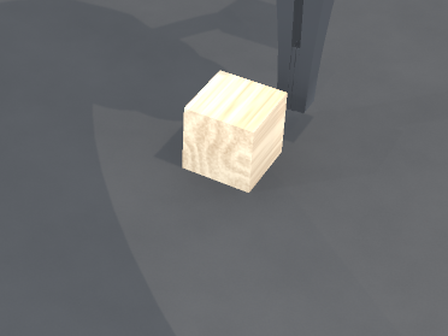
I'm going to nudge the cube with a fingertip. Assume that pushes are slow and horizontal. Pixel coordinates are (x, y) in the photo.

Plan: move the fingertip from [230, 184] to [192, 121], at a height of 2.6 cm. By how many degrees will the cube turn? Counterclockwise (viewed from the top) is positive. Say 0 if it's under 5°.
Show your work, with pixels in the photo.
In the photo, it goes mostly up.
The center of mass is at [234, 130]. Projected to the push's height, it's at [235, 116].
The push's line passes left of the center of mass.
Pushing up, left of the center of mass, turns it clockwise.
Answer: -22
